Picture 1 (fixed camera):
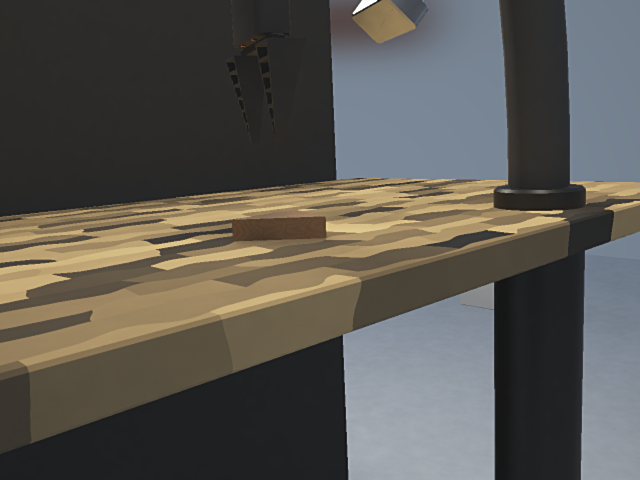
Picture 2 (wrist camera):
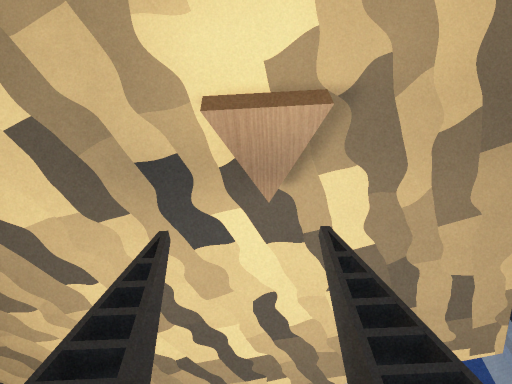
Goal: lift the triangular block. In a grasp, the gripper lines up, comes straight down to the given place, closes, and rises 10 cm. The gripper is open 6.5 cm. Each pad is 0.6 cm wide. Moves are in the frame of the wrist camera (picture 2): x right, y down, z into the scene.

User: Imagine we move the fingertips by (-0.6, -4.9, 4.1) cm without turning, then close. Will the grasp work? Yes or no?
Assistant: No

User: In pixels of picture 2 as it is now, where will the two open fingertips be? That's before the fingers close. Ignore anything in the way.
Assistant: (177, 137) and (294, 134)

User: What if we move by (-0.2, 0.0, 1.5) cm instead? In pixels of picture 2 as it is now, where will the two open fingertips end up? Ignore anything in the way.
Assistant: (173, 231) and (308, 227)

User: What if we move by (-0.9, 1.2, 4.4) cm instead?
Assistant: (173, 246) and (288, 242)
